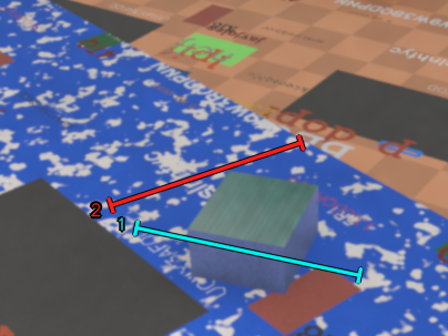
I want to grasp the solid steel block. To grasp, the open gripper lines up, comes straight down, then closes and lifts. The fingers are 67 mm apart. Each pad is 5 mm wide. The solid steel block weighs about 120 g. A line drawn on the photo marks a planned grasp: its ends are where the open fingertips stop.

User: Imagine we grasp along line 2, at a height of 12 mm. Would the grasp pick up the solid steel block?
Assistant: No
